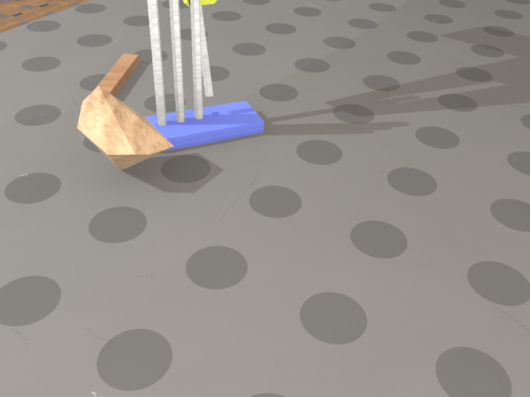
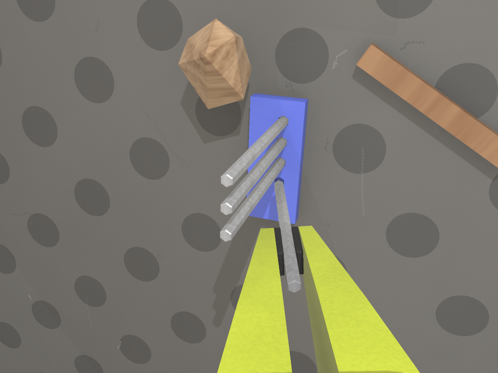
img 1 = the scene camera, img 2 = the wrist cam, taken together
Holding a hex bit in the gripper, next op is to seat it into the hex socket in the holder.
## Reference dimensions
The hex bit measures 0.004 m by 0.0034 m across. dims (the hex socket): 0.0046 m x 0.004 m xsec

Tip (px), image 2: (278, 184)
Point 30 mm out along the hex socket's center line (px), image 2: (257, 213)
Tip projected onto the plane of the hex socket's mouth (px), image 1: (209, 113)
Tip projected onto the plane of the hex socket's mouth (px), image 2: (283, 176)
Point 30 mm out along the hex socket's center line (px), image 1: (215, 50)

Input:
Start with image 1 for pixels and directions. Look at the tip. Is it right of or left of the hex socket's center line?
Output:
Left

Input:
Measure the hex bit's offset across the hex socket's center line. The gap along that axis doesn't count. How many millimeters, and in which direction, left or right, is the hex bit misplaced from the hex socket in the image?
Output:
3.0 mm, left
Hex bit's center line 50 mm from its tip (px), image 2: (289, 251)
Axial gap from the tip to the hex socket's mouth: 8.4 mm

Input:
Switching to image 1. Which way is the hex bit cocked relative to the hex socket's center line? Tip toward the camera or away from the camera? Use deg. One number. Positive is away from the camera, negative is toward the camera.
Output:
-17

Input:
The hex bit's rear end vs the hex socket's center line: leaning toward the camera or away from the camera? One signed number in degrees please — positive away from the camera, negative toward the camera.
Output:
17
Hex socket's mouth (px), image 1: (216, 113)
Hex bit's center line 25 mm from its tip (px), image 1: (201, 38)
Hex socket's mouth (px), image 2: (279, 182)

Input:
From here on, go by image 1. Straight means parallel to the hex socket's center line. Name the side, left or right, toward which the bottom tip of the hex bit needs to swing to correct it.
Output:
left

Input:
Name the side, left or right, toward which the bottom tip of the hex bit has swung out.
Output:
right
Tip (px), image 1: (209, 96)

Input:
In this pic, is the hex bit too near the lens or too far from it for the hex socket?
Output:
Too far

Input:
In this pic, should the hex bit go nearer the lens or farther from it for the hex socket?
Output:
Nearer

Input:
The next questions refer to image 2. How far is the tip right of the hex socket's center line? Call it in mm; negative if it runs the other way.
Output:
1.9

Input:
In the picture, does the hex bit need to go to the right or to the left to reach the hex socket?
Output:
It needs to go to the left.
